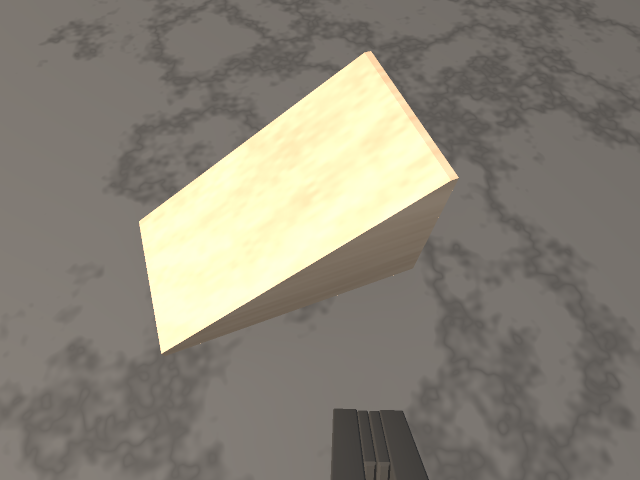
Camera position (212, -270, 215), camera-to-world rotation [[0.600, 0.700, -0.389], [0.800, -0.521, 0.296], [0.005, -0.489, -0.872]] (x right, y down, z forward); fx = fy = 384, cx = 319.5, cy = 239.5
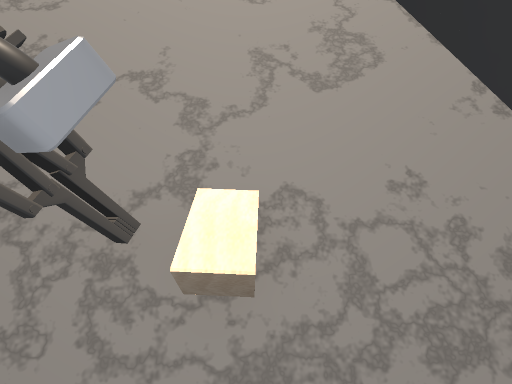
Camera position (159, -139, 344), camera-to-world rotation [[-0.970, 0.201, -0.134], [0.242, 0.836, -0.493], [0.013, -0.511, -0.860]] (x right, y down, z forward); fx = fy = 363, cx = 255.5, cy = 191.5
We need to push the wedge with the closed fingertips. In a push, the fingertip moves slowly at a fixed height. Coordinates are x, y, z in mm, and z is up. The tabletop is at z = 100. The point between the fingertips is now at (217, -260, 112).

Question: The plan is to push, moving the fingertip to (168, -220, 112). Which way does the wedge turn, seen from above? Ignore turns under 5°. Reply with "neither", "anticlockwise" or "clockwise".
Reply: anticlockwise

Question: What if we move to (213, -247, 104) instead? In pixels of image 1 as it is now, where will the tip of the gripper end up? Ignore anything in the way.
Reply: (389, 401)
